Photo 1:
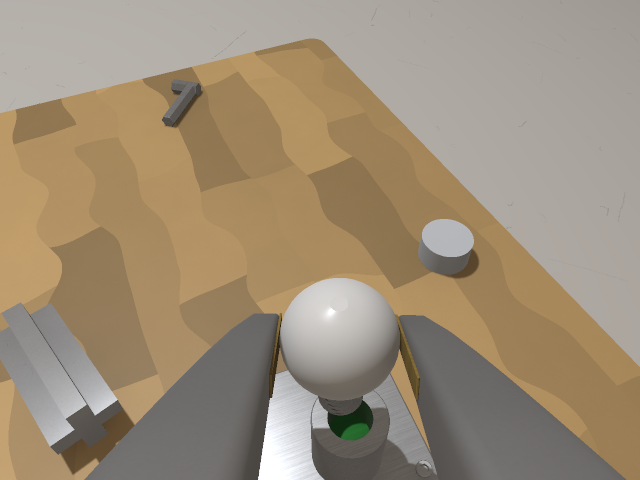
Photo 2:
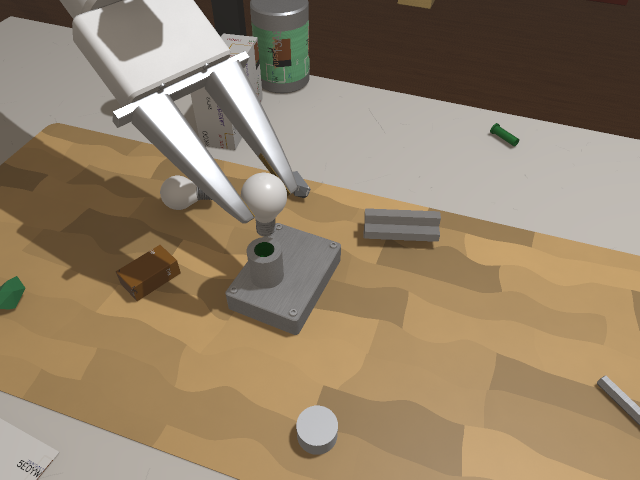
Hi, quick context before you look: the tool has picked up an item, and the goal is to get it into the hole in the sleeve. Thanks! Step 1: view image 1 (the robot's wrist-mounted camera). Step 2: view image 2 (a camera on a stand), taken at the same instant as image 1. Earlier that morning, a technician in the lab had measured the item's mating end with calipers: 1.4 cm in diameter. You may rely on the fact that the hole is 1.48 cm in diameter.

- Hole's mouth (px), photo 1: (350, 417)
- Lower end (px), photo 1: (340, 394)
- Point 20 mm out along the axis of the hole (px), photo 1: (353, 389)
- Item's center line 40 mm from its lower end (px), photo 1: (339, 320)
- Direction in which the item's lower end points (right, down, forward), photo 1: [0.03, 0.66, 0.75]
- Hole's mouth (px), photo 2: (264, 249)
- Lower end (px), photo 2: (266, 230)
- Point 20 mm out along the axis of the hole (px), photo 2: (262, 230)
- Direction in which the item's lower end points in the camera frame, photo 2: [-0.03, 0.70, 0.71]
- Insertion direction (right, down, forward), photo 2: [0.00, 0.68, 0.73]
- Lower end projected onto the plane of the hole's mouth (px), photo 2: (267, 246)
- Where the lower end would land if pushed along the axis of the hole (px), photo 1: (339, 418)
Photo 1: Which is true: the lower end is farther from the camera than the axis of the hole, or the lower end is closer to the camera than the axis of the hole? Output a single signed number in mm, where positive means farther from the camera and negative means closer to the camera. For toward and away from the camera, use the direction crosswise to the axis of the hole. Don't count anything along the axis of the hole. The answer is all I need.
-0.5
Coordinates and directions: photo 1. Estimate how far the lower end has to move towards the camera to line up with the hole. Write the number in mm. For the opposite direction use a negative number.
-0.5
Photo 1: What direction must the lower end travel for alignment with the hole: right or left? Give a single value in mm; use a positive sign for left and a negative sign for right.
-3.6
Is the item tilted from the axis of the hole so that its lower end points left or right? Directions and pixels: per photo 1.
Right
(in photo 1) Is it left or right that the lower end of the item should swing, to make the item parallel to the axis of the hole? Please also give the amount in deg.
Left, 2°
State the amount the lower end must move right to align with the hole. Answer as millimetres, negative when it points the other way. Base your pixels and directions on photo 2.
-2.8
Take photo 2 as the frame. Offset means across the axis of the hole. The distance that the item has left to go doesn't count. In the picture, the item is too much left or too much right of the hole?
Too much right
